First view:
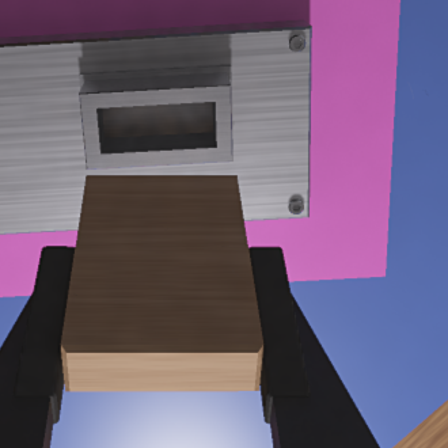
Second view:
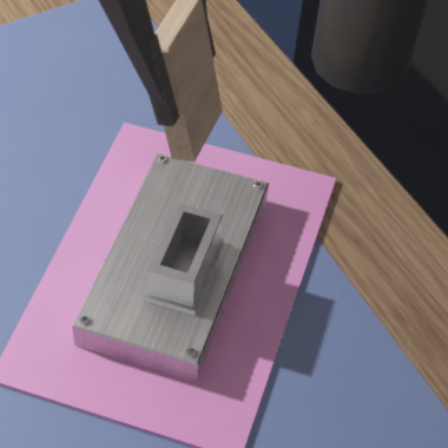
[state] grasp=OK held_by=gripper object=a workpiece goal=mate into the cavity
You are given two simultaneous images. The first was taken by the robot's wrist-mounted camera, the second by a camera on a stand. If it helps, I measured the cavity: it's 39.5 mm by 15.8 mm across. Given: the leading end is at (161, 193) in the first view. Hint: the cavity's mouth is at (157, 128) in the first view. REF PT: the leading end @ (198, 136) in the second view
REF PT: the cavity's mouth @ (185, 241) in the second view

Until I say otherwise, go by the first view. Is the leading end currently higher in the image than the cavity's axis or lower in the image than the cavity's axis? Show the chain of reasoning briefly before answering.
Leading end at (161, 193), cavity at (157, 128)
Gap along the axis ≈ 80.8 mm
Pushed straight in, it lands at (162, 114)
Its miss has a component of 13.3 px up in the image
Scale that way ≈ 2.95 px/mm
Offset = 13.3 / 2.95 = 4.5 mm
So: Higher
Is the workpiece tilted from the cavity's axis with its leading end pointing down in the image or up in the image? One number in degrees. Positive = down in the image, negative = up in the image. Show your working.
Leading end at (161, 193)
50 mm back along its center line: (162, 335)
If it were straight, that would be at (161, 283)
The difference has a component of 54.6 px down in the image
At about 4.88 px/mm, that's 54.6 / 4.88 = 11.2 mm
Its back end leans asin(11.2 / 50) = 13° that way, so its leading end points up in the image
So: -13
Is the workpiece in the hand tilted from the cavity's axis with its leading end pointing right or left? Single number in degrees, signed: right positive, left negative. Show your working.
Leading end at (161, 193)
50 mm back along its center line: (162, 335)
If it were straight, that would be at (161, 283)
The difference has a component of 0.7 px right
At about 5.47 px/mm, that's 0.7 / 5.47 = 0.1 mm
Its back end leans asin(0.1 / 50) = 0° that way
So: 0
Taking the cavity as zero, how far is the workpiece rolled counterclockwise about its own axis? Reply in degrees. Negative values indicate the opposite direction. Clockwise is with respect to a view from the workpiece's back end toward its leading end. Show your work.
Across its leading end, its midline runs from (91, 193) to (231, 193)
Matched to the cavity, that would run from (92, 197) to (231, 190)
So it's rolled about 4° clockwise
So: -4
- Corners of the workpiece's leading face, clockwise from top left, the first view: (90, 176), (232, 176), (230, 210), (92, 210)
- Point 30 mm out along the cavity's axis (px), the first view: (156, 153)
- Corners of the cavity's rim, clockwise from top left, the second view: (183, 211), (210, 218), (187, 273), (159, 265)
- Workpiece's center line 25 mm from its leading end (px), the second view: (188, 92)
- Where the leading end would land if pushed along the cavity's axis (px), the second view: (192, 246)
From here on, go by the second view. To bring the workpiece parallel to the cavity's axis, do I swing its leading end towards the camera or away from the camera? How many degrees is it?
4° away
